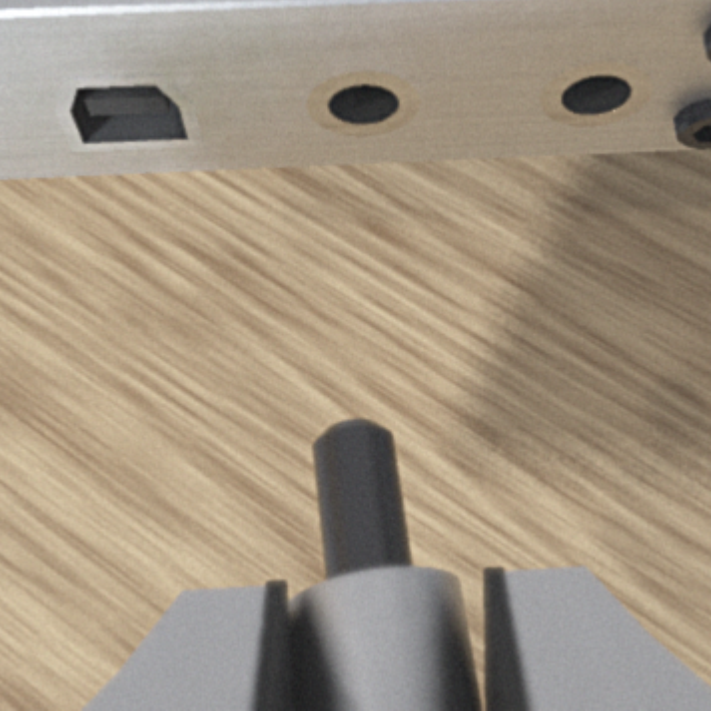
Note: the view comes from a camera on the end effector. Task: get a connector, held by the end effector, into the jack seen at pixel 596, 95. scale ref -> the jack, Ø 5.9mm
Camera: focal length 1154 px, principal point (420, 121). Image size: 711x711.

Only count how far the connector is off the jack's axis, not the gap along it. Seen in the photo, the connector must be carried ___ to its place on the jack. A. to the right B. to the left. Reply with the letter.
A

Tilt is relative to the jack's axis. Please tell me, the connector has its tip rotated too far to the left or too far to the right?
Too far to the left.

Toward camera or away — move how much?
3.5 mm away from the camera.

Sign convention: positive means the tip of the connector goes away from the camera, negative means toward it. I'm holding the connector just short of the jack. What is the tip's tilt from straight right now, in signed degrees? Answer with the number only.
5

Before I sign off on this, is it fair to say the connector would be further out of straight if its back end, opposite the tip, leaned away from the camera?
No
